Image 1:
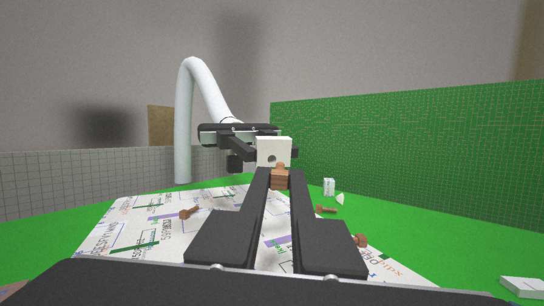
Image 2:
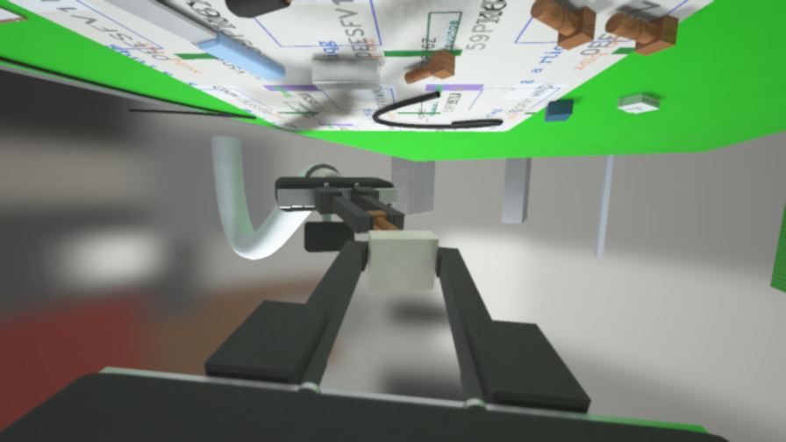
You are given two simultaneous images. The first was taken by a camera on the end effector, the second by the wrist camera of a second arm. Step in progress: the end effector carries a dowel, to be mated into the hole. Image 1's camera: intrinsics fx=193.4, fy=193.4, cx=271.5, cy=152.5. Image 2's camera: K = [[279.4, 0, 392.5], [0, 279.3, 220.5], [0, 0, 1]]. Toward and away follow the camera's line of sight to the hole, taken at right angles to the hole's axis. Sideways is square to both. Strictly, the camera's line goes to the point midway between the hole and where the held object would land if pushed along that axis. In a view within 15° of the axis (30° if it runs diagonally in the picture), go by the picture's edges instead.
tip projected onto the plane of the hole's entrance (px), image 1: (275, 159)
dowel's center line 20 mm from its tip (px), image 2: (383, 225)
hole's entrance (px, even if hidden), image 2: (395, 244)
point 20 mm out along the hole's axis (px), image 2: (390, 234)
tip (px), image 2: (394, 233)
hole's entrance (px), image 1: (271, 159)
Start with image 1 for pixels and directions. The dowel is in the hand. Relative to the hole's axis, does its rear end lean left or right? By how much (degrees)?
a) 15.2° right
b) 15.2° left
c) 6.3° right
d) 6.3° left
b
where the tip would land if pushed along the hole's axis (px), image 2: (401, 244)
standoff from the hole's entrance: 22.1 mm
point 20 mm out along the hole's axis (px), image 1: (276, 165)
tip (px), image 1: (280, 165)
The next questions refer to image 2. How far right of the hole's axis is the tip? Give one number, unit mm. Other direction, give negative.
+3.2
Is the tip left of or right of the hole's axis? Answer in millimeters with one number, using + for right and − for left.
+3.2
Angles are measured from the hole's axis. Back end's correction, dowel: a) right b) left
a
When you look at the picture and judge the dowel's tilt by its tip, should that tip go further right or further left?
The tip should go further left.
